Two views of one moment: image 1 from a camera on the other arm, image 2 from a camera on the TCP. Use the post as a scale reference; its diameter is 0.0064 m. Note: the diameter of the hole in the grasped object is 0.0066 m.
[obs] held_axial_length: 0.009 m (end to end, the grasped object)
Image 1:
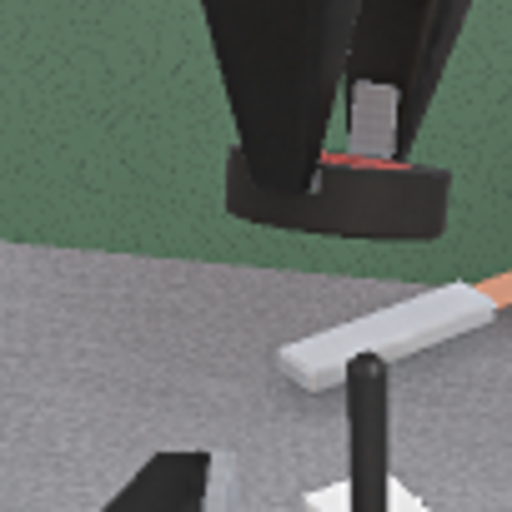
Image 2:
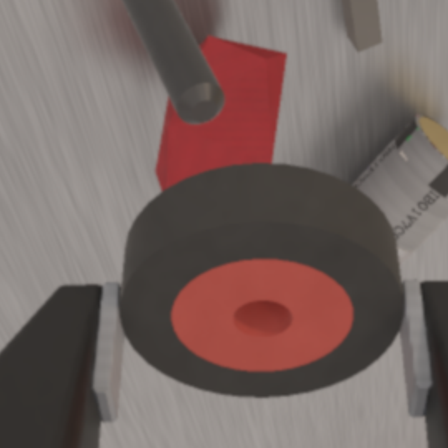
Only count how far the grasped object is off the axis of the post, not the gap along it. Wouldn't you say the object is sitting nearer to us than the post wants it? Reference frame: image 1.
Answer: No

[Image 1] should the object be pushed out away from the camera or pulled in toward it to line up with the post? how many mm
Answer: pulled in toward the camera, 1.9 mm

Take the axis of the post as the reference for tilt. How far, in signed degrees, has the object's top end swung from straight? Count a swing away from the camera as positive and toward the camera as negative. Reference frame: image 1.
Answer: +18.9°

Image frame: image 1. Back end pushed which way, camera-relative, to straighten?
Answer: Toward the camera.

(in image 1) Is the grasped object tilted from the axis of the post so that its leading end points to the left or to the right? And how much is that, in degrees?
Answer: 6.6° left
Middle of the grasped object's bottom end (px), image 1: (335, 223)
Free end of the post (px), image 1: (367, 357)
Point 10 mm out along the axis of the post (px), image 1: (366, 299)
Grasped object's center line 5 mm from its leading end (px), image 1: (338, 188)
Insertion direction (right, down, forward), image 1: [-0.05, 0.80, 0.60]
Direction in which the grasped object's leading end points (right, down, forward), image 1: [-0.13, 0.95, 0.29]
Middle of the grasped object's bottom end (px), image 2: (261, 256)
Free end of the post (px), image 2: (204, 111)
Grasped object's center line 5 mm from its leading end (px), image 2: (262, 290)
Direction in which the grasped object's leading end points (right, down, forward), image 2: [-0.04, -0.79, 0.62]
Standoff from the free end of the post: 0.0213 m
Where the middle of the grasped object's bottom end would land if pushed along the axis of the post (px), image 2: (203, 139)
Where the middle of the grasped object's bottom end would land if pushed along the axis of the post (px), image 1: (339, 350)
